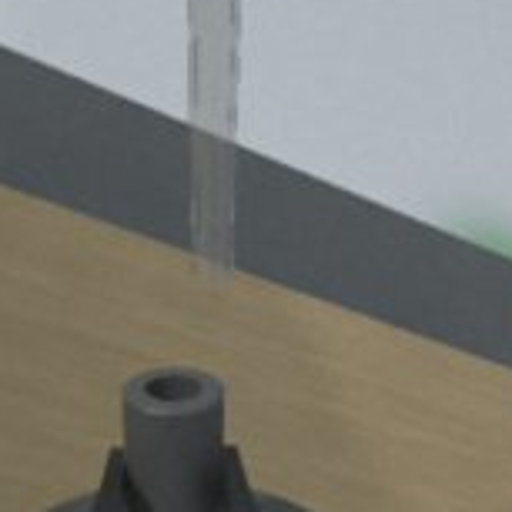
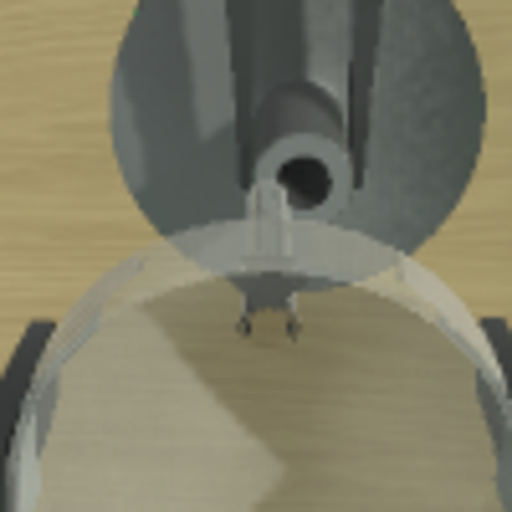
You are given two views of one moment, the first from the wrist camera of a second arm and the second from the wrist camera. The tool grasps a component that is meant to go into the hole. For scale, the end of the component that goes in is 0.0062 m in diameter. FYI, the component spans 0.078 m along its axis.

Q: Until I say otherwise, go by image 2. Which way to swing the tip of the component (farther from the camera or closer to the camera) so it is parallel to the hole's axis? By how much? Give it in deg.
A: 0°
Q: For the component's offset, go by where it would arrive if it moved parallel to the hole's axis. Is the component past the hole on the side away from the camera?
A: No
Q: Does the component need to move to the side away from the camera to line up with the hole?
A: Yes
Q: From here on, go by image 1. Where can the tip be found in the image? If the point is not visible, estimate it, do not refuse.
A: [211, 277]
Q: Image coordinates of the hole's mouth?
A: [173, 388]
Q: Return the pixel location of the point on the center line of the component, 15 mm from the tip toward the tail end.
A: [213, 155]
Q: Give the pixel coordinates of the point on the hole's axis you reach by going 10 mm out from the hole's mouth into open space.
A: [172, 321]
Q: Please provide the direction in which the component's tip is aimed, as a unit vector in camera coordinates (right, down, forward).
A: [-0.01, 0.86, 0.51]
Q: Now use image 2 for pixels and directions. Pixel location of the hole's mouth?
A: [303, 183]
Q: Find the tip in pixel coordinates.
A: [268, 197]
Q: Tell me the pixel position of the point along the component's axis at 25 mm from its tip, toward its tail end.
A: [268, 267]
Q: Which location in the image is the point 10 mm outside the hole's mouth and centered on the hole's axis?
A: [305, 205]
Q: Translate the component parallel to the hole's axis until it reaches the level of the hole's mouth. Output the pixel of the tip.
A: [267, 157]
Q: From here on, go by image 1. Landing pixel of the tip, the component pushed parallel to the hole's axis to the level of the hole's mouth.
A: [210, 399]
